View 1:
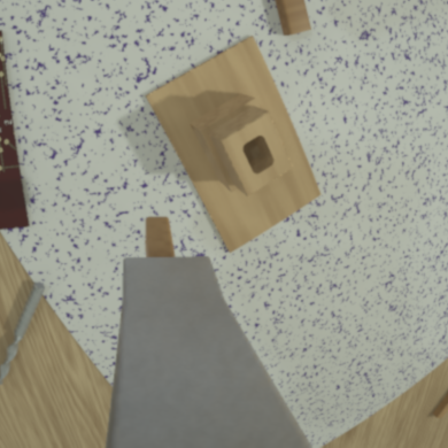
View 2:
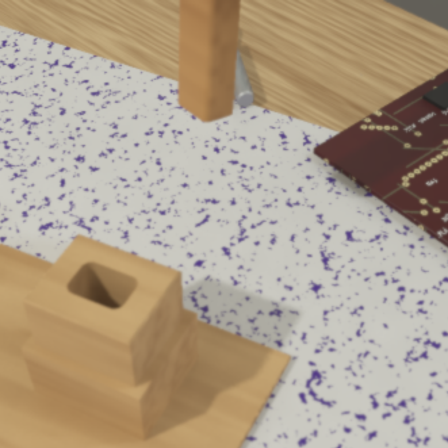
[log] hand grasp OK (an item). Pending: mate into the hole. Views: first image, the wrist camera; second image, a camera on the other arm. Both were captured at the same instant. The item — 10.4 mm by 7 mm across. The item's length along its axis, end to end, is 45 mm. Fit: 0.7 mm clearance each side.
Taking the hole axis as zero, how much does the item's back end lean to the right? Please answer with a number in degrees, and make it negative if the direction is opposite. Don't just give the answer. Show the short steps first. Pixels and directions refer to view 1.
Leading end at (156,231)
10 mm back along its center line: (158,249)
If it were straight, that would be at (163,245)
The difference has a component of 4.4 px to the left
At about 3.53 px/mm, that's 4.4 / 3.53 = 1.2 mm
Its back end leans asin(1.2 / 10) = 7° that way, so its leading end points to the right
So: -7

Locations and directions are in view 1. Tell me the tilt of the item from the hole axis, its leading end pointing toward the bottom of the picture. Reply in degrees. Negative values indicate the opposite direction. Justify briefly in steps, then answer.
Leading end at (156,231)
10 mm back along its center line: (158,249)
If it were straight, that would be at (163,245)
The difference has a component of 3.5 px toward the bottom of the picture
At about 3.17 px/mm, that's 3.5 / 3.17 = 1.1 mm
Its back end leans asin(1.1 / 10) = 6° that way, so its leading end points toward the top of the picture
So: -6

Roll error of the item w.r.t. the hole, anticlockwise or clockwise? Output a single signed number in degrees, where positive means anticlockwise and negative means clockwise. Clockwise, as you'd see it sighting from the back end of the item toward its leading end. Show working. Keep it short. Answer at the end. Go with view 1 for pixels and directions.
Across its leading end, its midline runs from (145,231) to (168,231)
Matched to the hole, that would run from (146,236) to (167,226)
So it's rolled about 28° clockwise
So: -28

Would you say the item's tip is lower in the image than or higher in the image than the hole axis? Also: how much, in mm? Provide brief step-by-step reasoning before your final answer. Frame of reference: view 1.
Leading end at (156,231), hole at (258,154)
Gap along the axis ≈ 10.3 mm
Pushed straight in, it lands at (150,218)
Its miss has a component of 57.8 px toward the bottom of the picture
Scale that way ≈ 2.94 px/mm
Offset = 57.8 / 2.94 = 19.7 mm
So: 19.7 mm lower
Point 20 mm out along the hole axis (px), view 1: (285,171)
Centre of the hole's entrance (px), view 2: (102,285)
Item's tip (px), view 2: (205,108)
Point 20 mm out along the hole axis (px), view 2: (88,200)
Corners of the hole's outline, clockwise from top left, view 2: (87,259), (142,280), (118,312), (62,289)
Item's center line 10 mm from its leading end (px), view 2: (207,56)
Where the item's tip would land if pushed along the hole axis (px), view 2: (205,151)
